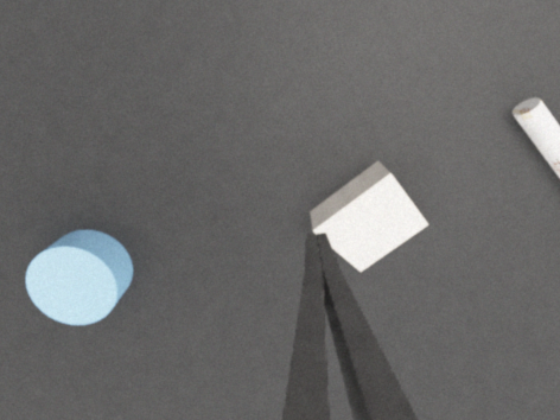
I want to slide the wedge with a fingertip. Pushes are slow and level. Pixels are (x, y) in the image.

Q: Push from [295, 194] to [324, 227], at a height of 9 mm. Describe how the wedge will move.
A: It slides, and turns counterclockwise by about 20° (seen from above).
